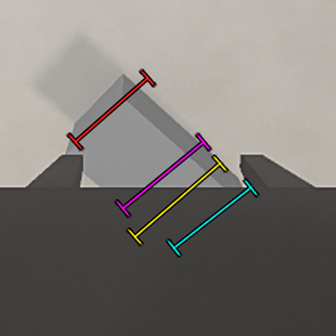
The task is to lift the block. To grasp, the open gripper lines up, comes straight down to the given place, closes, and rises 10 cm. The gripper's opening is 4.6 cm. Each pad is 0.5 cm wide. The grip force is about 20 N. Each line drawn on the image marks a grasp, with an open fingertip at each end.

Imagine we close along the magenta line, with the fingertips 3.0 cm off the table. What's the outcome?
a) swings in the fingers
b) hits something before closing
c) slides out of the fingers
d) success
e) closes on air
d
